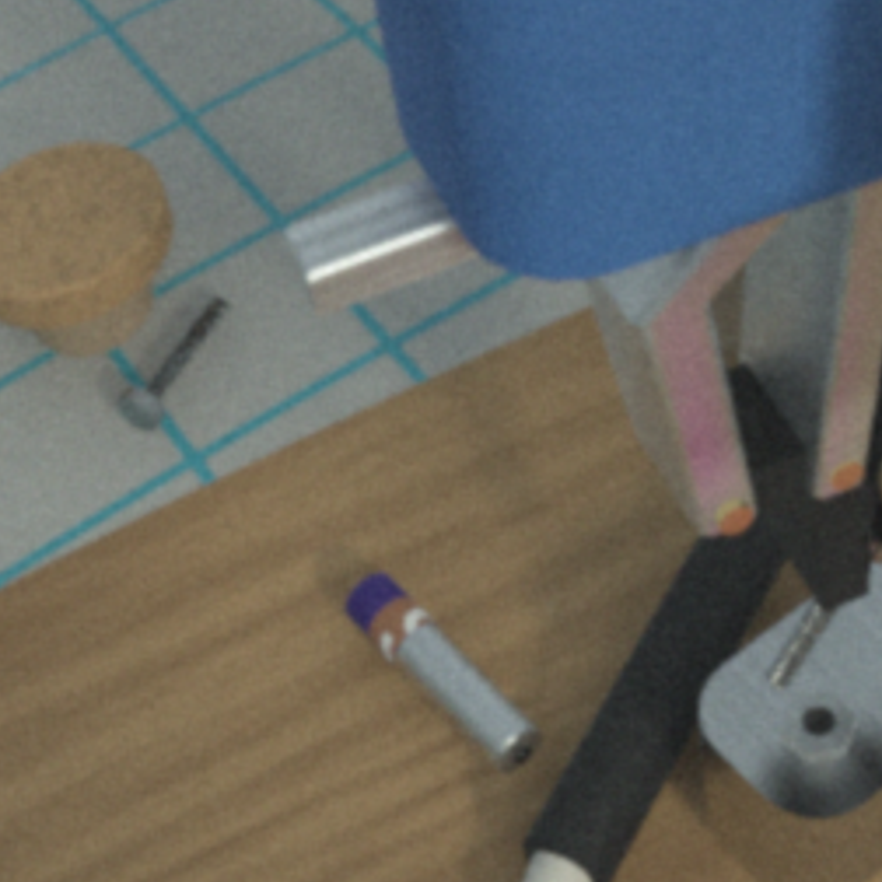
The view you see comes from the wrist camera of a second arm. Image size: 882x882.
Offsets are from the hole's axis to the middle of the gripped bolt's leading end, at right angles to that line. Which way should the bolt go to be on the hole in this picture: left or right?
right

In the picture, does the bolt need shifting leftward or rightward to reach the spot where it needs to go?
It needs shifting rightward.

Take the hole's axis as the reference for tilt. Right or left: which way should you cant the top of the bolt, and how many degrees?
Left, 24 degrees

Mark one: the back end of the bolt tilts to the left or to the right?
right

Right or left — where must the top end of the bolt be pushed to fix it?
It must be pushed to the left.

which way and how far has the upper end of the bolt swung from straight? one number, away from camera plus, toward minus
+18°

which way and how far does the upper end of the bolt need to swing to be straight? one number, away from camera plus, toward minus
-18°

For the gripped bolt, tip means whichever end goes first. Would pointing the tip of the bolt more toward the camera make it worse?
Yes
